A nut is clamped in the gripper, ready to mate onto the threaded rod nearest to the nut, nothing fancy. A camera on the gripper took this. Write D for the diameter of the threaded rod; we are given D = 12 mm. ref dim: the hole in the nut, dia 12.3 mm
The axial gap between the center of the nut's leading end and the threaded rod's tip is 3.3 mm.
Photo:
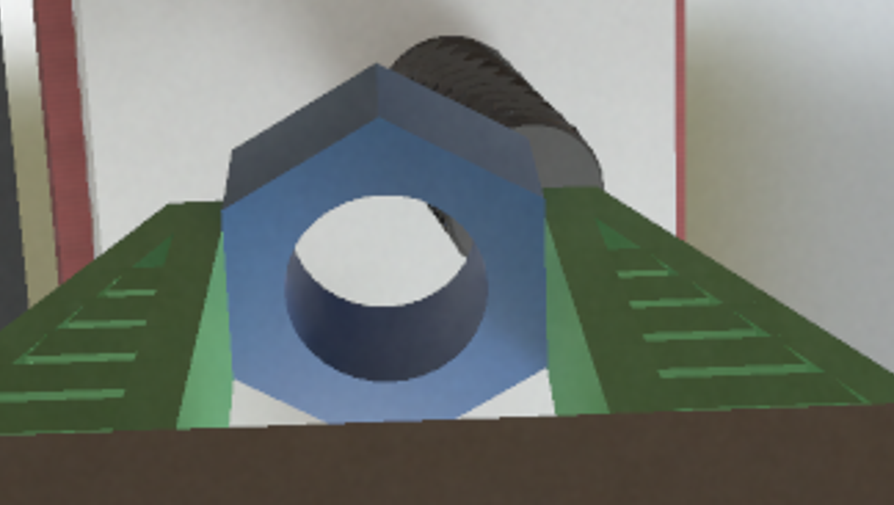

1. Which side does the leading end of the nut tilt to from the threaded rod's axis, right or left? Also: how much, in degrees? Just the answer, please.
Right, 13°
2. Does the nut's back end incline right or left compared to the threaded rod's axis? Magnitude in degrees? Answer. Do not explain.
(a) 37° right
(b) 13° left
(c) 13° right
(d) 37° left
b
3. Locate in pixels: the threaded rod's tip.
(526, 200)
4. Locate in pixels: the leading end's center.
(383, 221)
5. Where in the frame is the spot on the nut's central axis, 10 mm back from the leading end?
(386, 288)
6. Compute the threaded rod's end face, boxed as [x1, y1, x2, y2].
[446, 120, 605, 277]
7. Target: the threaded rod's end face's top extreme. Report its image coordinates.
(528, 121)
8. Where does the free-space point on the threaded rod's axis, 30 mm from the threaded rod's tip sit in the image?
(703, 411)
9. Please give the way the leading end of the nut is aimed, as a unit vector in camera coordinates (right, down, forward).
[0.02, -0.26, 0.97]
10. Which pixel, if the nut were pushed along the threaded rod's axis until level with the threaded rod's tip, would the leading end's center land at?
(371, 202)
